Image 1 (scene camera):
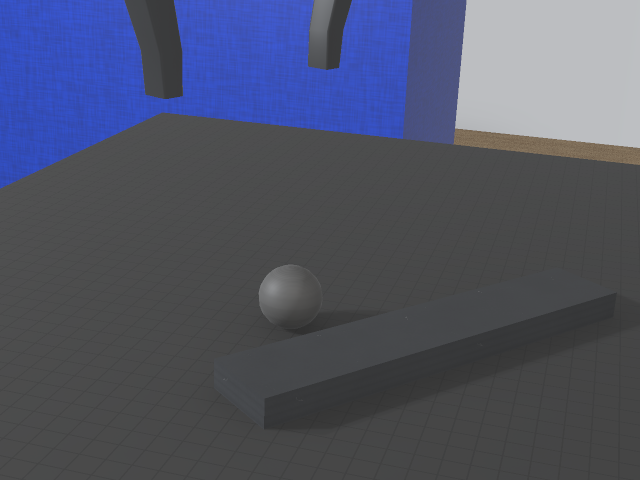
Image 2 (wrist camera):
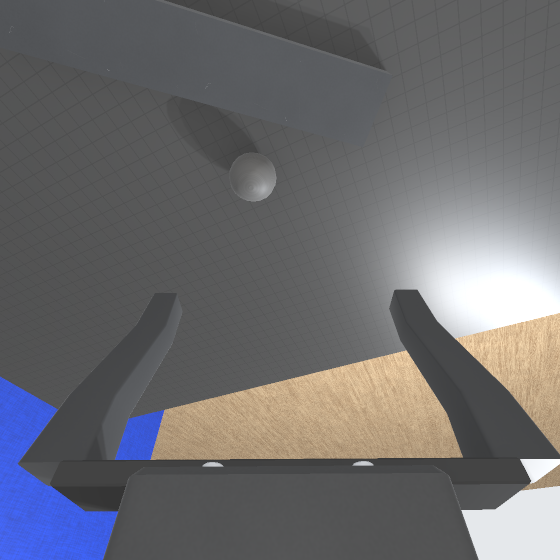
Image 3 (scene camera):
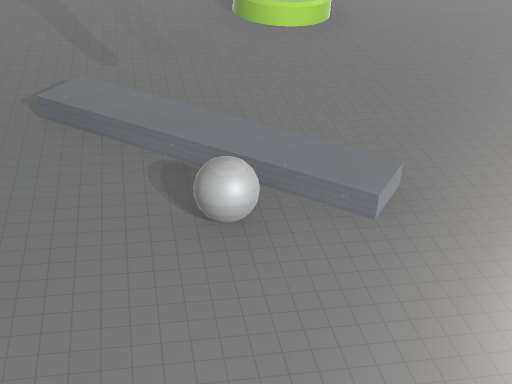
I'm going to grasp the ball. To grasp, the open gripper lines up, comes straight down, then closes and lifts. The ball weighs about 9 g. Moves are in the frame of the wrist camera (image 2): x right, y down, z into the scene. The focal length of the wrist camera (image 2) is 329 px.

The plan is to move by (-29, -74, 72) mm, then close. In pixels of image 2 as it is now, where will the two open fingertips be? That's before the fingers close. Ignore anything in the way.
(169, 180) and (309, 178)

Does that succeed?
Yes.

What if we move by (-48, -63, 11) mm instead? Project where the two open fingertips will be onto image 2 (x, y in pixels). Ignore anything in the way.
(84, 165) and (279, 161)

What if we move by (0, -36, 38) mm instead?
(200, 231) and (368, 229)

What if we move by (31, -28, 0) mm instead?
(252, 238) and (464, 235)

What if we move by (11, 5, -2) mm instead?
(205, 314) and (420, 311)
